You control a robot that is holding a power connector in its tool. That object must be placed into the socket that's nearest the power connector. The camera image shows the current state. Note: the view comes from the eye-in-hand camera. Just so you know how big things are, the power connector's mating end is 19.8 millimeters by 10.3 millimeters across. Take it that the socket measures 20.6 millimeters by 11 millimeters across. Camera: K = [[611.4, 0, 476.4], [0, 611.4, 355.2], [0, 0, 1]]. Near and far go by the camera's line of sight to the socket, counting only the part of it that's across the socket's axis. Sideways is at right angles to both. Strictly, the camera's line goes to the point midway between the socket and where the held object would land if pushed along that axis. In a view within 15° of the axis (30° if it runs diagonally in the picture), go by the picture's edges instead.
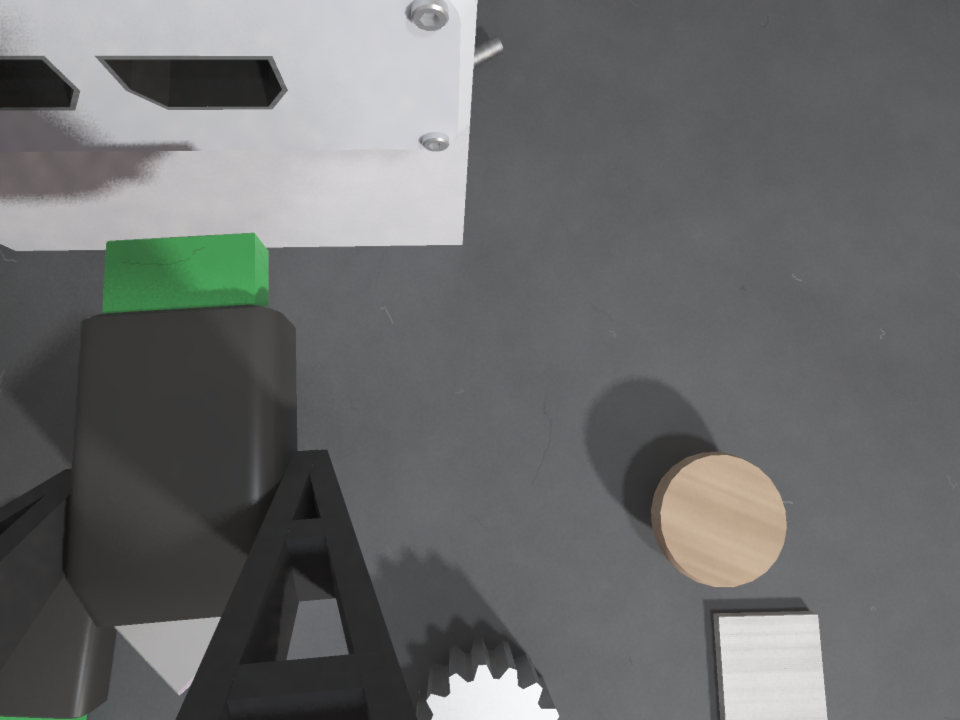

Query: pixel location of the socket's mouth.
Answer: (203, 84)
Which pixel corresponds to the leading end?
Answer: (196, 250)
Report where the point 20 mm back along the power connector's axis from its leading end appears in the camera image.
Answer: (193, 386)
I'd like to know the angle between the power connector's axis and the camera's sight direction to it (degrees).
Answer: 68
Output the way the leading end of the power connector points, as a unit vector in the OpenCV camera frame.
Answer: [-0.08, -0.97, 0.22]
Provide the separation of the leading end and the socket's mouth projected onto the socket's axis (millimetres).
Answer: 21
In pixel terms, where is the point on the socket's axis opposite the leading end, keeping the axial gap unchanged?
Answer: (197, 229)
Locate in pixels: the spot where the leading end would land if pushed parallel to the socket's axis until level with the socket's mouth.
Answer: (201, 117)
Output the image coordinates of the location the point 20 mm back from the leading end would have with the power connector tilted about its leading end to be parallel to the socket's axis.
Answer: (191, 388)
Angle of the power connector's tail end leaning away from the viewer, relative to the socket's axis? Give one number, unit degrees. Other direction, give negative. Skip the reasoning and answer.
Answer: -5
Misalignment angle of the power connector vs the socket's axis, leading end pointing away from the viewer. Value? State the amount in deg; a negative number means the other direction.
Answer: 5
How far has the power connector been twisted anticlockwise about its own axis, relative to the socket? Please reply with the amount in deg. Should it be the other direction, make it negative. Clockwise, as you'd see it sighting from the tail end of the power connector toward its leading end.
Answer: 0
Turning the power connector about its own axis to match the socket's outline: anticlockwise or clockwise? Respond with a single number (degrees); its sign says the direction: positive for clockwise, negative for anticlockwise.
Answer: 0
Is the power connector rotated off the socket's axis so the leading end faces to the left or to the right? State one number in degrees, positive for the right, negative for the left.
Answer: -1
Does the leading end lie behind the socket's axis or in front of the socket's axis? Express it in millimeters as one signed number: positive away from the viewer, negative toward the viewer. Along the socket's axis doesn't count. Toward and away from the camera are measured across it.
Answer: 9
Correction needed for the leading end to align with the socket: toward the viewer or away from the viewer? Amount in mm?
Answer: 9 mm toward
